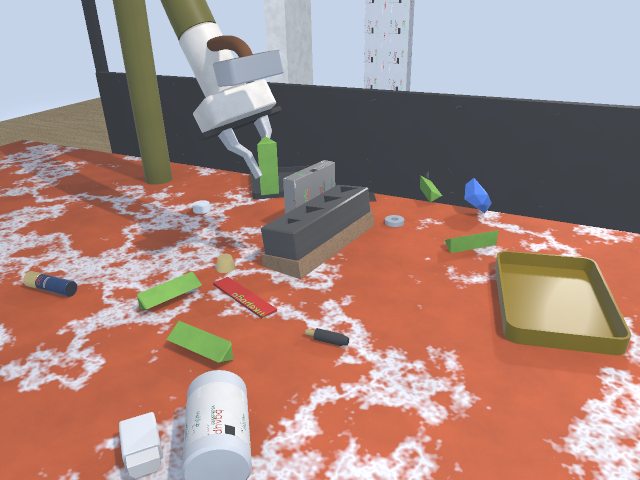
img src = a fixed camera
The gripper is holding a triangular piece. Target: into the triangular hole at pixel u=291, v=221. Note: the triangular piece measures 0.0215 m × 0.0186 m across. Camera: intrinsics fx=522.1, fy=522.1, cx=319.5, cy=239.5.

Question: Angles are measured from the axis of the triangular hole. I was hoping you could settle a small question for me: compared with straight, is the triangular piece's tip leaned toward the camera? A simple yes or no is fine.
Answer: No
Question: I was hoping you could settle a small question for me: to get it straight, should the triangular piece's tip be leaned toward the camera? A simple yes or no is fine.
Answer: Yes
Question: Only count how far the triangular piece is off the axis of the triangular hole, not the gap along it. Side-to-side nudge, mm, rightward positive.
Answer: 20.5 mm
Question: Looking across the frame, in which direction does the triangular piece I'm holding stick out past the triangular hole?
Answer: To the left.
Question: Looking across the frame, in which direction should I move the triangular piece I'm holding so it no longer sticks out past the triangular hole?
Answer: To the right.
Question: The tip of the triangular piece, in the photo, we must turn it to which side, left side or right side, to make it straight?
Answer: right
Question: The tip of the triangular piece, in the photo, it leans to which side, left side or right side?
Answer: left
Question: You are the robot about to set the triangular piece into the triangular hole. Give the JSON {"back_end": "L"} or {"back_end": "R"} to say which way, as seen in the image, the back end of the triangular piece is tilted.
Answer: {"back_end": "R"}
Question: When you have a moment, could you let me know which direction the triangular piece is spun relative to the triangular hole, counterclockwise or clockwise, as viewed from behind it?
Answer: Clockwise
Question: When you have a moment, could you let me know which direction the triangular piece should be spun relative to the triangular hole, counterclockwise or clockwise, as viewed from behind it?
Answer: Counterclockwise
